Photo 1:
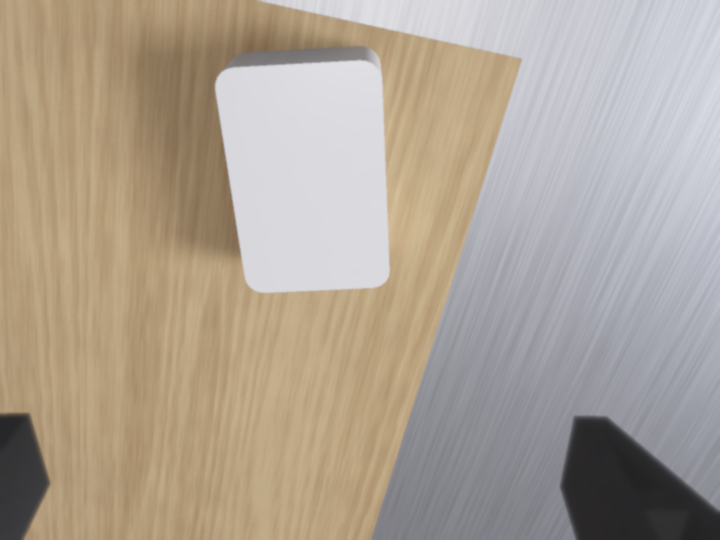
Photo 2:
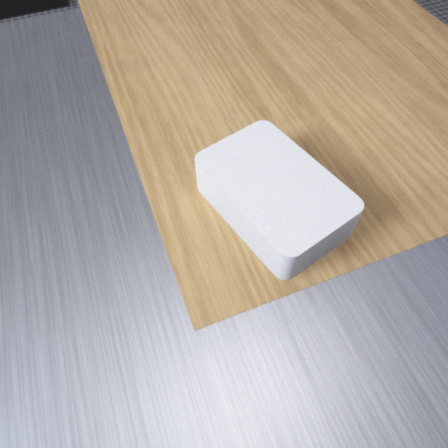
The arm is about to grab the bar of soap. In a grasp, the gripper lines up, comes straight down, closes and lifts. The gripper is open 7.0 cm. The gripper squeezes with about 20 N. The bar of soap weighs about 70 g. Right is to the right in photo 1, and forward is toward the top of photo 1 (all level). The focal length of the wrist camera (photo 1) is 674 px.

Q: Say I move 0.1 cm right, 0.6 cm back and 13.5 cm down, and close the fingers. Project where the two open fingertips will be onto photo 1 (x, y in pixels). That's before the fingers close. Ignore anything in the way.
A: [228, 155] and [452, 156]

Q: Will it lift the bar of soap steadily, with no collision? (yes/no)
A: no
